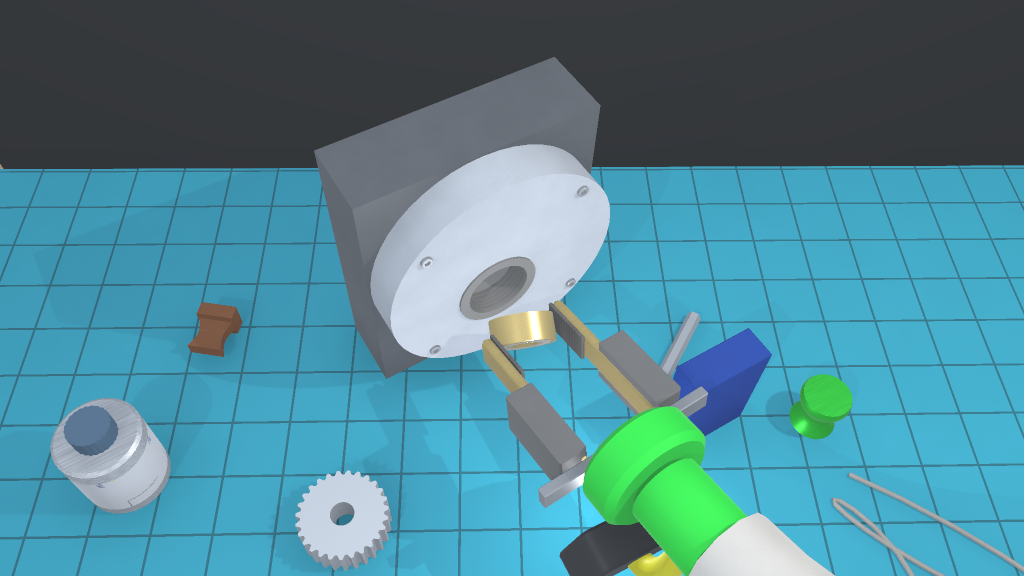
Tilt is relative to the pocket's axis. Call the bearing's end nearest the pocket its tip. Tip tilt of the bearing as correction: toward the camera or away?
As correction, the tip should be tilted 18° away from the camera.
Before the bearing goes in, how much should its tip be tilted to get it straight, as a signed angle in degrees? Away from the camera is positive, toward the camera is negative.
+18°
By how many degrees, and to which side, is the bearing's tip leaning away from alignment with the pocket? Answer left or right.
27 degrees, right
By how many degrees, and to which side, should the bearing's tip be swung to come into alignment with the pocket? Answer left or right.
27 degrees, left
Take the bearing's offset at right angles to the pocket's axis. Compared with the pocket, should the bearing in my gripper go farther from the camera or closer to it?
It should go closer to the camera.
